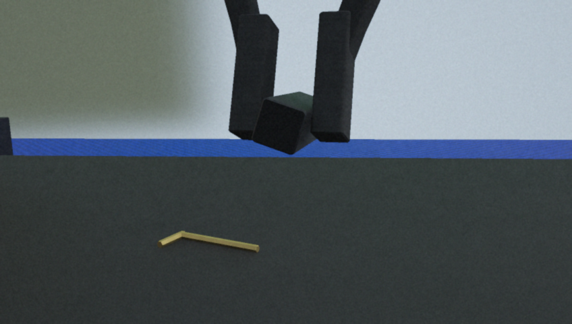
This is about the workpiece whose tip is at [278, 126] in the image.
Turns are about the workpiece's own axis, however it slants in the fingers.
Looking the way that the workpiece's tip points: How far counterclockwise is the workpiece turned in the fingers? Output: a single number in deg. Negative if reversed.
18.3
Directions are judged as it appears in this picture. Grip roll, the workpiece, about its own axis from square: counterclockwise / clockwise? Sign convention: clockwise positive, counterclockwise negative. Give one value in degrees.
18.3
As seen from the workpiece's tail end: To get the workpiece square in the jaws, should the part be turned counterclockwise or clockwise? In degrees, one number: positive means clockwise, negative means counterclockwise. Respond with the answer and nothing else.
18.3
